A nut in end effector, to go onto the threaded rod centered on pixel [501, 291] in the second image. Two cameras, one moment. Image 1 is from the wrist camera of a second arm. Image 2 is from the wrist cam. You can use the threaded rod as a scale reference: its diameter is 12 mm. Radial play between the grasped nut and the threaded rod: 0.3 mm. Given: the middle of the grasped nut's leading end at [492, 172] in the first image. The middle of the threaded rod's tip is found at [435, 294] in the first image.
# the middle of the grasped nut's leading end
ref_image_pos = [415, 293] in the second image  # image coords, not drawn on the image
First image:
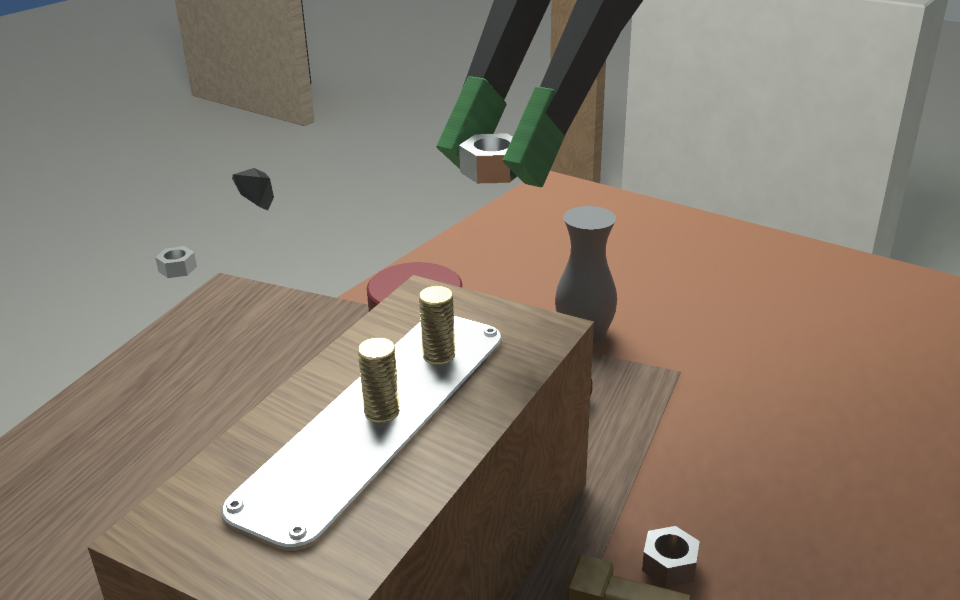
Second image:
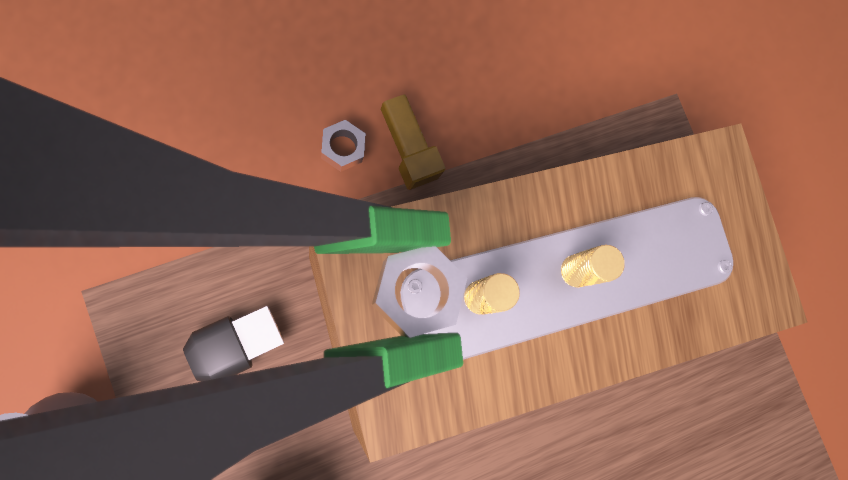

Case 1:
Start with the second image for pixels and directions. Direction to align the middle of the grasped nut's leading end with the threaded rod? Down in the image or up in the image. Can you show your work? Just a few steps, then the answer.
Leading end at [415, 293], threaded rod at [501, 291]
Gap along the axis ≈ 33.3 mm
Pushed straight on, it lands at [396, 301]
Its miss has a component of 11.3 px down in the image
Scale that way ≈ 3.35 px/mm
Offset = 11.3 / 3.35 = 3.4 mm
Answer: Up
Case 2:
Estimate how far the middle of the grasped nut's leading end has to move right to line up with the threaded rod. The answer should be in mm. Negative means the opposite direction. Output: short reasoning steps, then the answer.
Leading end at [415, 293], threaded rod at [501, 291]
Gap along the axis ≈ 33.3 mm
Pushed straight on, it lands at [396, 301]
Its miss has a component of 105.1 px left
Scale that way ≈ 3.27 px/mm
Offset = 105.1 / 3.27 = 32.1 mm
Answer: 32.1
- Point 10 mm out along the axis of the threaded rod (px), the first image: [434, 268]
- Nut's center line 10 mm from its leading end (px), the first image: [492, 144]
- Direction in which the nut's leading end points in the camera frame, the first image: [0.02, 0.86, 0.51]
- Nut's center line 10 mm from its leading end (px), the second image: [422, 290]
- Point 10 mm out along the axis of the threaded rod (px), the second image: [511, 289]
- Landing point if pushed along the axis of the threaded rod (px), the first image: [493, 257]
